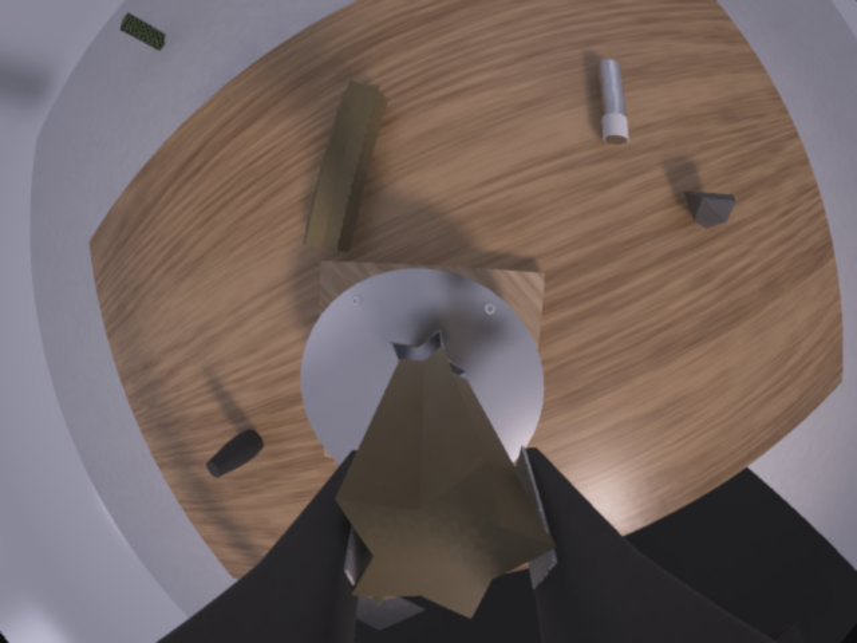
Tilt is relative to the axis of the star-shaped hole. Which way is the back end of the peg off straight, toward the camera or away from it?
Toward the camera, by 7°.
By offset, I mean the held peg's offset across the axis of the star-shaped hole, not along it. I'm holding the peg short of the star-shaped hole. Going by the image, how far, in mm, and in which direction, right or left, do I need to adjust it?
4.6 mm, left
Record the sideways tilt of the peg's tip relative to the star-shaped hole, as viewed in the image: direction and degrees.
Left, 4°
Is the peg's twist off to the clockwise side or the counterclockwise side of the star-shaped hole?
counterclockwise
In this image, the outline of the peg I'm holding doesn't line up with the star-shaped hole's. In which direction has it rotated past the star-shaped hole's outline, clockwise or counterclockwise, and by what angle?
Counterclockwise, 3°.
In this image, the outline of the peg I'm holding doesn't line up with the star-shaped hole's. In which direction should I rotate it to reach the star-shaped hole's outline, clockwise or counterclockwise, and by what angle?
Clockwise, 3°.
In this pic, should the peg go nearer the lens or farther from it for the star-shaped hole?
Farther
